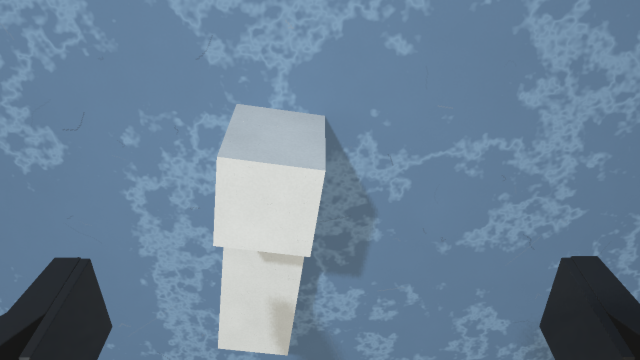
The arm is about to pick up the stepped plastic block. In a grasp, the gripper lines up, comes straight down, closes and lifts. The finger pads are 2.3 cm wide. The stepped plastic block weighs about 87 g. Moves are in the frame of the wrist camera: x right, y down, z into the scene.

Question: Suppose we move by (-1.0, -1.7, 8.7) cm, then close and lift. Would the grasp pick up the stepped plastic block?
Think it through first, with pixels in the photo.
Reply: Open fingertips: (169, 205) and (427, 205)
Their height above the table: 0.9 cm
Way in: clear.
The fingers overlap it by 3.3 cm from their tips.
Width at the pads: 3.6 cm
Once gripped, the pads press on it head-on.
Weight: about 87 g
Center of mass: (266, 227), 1.1 cm horizontally from the middle of where it's gripped
The pads can hold that.
Answer: Yes.

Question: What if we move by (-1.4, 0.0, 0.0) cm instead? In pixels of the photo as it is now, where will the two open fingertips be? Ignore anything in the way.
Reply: (46, 293) and (491, 292)

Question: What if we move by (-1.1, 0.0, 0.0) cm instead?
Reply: (57, 293) and (503, 292)

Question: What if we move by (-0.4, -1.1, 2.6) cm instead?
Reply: (129, 235) and (495, 234)
